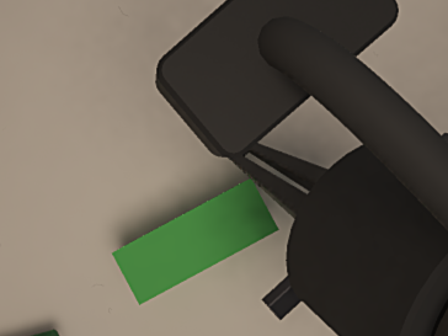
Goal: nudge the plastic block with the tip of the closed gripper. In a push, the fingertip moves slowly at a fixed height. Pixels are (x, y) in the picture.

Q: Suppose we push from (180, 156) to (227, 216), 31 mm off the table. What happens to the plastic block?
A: It slides, and turns clockwise by about 25° (seen from above).
